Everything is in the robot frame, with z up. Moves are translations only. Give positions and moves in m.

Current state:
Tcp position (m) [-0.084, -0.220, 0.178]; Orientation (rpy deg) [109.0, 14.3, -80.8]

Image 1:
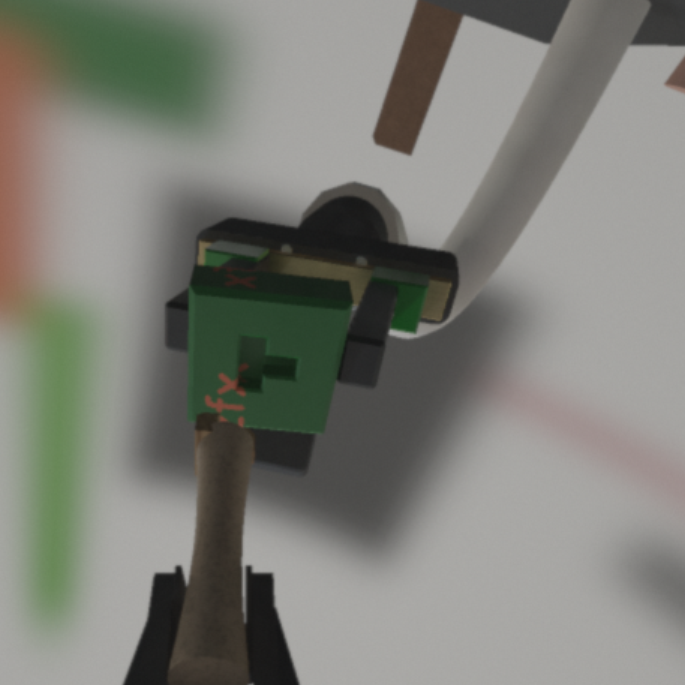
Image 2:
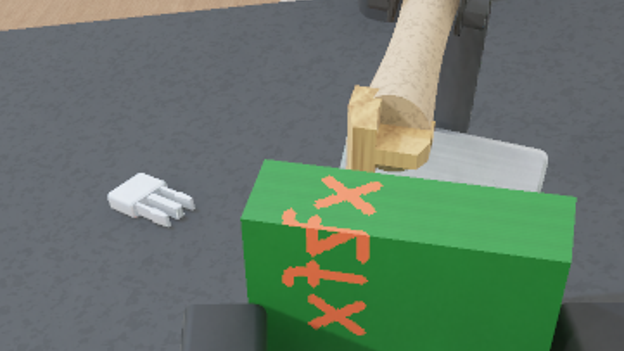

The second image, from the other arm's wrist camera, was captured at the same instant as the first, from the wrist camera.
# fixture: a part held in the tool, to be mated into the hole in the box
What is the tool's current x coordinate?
-0.084 m
